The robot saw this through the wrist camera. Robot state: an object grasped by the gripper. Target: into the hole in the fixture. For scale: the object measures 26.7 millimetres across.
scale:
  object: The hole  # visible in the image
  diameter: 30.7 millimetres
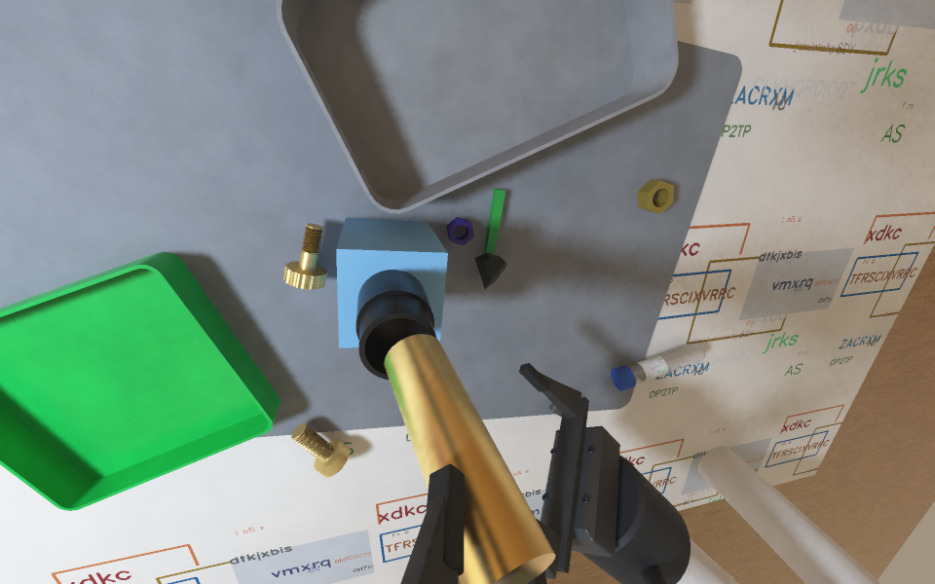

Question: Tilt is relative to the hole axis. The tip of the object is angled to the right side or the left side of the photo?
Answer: It is angled to the left side.

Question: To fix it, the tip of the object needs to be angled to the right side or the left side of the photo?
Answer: It needs to be angled to the right side.

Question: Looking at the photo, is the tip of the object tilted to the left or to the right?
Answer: To the left.

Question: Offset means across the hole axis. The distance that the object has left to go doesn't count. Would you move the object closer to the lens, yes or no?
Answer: Yes

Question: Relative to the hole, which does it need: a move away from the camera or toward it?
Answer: toward

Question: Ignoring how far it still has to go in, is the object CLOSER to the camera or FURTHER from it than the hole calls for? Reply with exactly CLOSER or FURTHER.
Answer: FURTHER

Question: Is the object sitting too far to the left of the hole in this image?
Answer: No

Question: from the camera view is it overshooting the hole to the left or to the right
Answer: to the right

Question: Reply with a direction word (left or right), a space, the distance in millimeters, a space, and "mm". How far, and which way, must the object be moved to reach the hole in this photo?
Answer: left 5.8 mm

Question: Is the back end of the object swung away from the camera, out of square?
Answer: Yes
